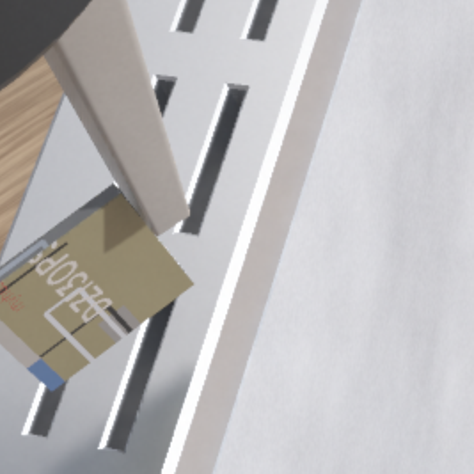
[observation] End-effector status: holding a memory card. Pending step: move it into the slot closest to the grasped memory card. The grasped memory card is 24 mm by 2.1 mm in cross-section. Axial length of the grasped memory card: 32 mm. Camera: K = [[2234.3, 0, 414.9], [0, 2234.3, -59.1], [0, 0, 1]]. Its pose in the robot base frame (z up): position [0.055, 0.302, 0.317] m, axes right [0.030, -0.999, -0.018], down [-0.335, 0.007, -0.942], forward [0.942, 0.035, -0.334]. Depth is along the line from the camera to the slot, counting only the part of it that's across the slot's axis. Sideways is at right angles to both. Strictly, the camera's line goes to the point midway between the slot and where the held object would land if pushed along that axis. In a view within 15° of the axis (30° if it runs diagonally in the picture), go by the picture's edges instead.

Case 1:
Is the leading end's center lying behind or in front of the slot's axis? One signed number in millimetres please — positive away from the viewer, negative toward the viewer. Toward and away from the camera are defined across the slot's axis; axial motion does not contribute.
-0.9

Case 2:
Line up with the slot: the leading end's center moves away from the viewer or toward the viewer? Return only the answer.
away

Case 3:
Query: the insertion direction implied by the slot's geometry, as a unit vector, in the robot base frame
[0.56, -0.17, -0.81]

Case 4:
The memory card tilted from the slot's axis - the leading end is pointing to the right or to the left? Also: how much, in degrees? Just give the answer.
right, 3 deg

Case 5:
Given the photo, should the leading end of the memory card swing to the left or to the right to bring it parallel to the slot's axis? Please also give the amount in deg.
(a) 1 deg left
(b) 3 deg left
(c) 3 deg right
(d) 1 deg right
b

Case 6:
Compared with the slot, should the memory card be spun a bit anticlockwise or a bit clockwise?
anticlockwise

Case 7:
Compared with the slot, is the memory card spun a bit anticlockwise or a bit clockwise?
clockwise

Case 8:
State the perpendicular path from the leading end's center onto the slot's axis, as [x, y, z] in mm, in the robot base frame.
[0.5, 0.8, 0.2]

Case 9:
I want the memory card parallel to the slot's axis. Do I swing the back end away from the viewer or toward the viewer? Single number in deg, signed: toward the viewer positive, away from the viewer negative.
-5

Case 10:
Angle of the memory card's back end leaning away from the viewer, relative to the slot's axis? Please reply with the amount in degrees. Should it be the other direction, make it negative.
-5

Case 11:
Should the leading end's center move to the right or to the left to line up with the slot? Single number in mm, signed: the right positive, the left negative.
-0.3

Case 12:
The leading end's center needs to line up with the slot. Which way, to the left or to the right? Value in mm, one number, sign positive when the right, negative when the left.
-0.3

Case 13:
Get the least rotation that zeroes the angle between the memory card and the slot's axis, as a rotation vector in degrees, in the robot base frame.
[0, 6, -1]

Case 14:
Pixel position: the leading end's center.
[120, 332]

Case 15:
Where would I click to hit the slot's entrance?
[141, 365]

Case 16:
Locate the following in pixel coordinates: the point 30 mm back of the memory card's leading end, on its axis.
[44, 251]

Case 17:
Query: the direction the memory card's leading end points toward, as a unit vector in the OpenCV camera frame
[0.20, 0.49, 0.85]

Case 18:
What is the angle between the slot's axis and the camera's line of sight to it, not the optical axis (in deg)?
31 deg

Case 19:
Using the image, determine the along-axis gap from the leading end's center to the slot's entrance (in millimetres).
11.9 mm

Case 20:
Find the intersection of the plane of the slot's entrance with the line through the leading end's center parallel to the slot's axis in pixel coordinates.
[146, 368]
